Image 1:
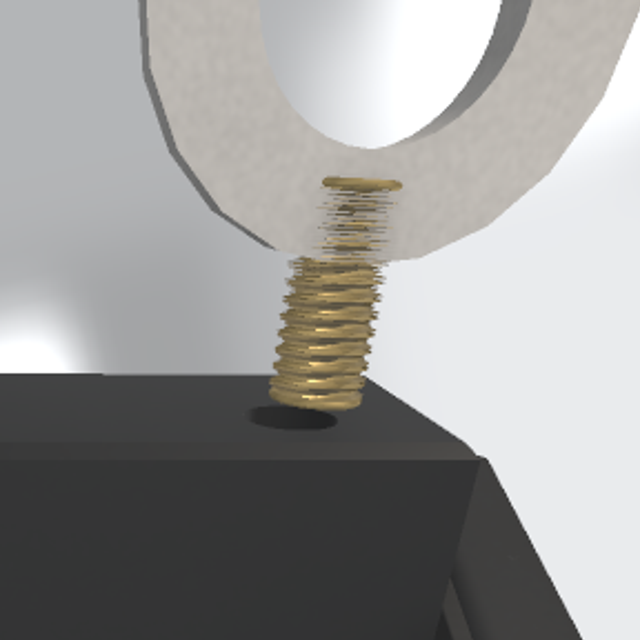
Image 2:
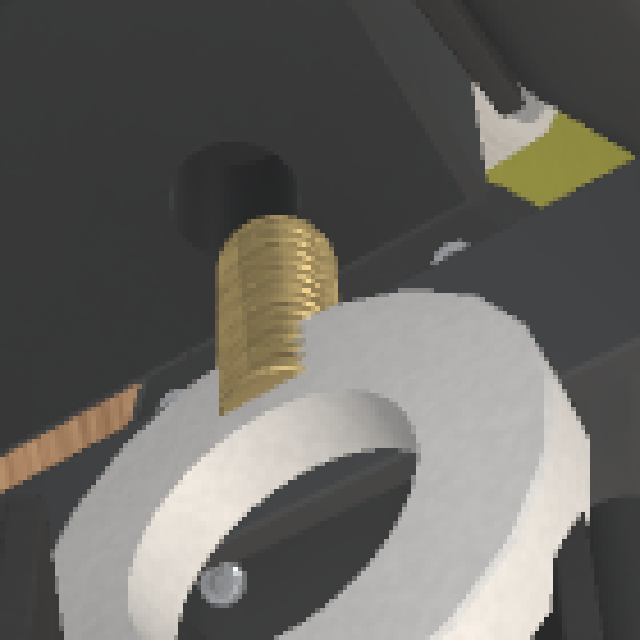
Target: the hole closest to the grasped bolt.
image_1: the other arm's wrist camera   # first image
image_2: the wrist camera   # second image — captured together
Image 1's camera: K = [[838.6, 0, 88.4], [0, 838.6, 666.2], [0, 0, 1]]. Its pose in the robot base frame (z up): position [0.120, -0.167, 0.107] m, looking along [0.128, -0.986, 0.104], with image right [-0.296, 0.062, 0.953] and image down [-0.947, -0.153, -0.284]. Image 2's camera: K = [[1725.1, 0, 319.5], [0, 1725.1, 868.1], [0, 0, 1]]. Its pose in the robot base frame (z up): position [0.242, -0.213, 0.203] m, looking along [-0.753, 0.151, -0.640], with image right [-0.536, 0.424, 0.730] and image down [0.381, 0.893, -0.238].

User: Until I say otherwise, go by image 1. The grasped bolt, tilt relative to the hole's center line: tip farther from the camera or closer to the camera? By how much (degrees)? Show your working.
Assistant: If it were straight, the grasped bolt would be seen about 77° from end-on
It's seen about 79° from end-on
Its rear end leans 79 - 77 = 2° farther from the camera, so its tip points closer to the camera
Final answer: Closer, 2 degrees
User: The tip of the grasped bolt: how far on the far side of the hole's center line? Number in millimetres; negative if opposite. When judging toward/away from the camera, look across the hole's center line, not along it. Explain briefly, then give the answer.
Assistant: Image 1: tip at (313, 400), hole at (290, 417)
Image 2: tip at (277, 267), hole at (235, 202)
Let g be the gap along the axis, d the offset away from image 1's camera, and s the offset to the right in image 1
s ≈ 1.8 mm
In image 1 it looks 1.5 mm out along the axis: 0.97 g + 0.24 d = 1.5
In image 2 it looks 3.9 mm out along the axis: 0.54 g - 0.81 d - 0.24 s = 3.9
Solving: g = 2.5 mm, d = -3.7 mm
Final answer: -3.7
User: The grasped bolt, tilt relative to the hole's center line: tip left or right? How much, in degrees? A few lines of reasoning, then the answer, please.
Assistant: Tip at (313, 400)
20 mm back along its center line: (363, 118)
If it were straight, that would be at (356, 117)
The difference has a component of 7.5 px right
At about 14.28 px/mm, that's 7.5 / 14.28 = 0.5 mm
Its rear end leans asin(0.5 / 20) = 1° that way, so its tip points left
Final answer: Left, 1 degree
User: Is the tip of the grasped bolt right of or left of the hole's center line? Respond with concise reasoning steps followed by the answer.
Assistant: Tip at (313, 400), hole at (290, 417)
Gap along the axis ≈ 2.5 mm
Pushed straight in, it lands at (309, 429)
Its miss has a component of 20.6 px right
Scale that way ≈ 11.62 px/mm
Offset = 20.6 / 11.62 = 1.8 mm
Final answer: Right
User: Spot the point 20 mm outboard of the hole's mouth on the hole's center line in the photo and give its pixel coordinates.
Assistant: (326, 157)
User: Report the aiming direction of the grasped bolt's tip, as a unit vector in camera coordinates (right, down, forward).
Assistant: [-0.05, 0.87, 0.49]
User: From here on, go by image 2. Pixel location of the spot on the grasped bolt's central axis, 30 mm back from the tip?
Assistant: (291, 582)
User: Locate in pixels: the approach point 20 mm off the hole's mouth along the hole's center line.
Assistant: (233, 404)
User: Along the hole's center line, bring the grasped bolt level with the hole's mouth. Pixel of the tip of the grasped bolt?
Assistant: (276, 245)
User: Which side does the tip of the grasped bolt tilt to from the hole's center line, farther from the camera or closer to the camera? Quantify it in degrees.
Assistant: Farther, 2 degrees
